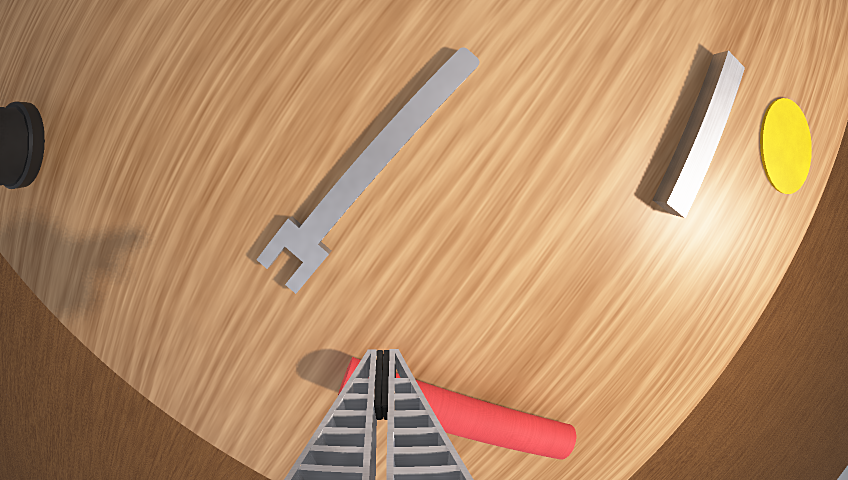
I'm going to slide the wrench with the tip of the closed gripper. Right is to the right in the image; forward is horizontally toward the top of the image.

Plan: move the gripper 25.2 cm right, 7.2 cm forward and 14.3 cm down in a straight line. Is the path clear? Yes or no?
No
